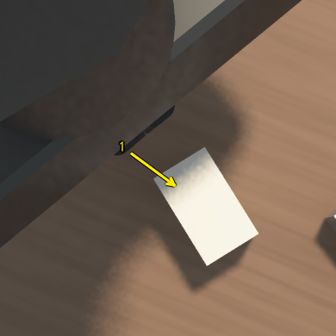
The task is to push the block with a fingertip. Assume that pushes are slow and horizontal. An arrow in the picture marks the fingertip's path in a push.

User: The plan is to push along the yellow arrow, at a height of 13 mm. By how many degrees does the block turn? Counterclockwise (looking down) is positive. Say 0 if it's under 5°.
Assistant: 0
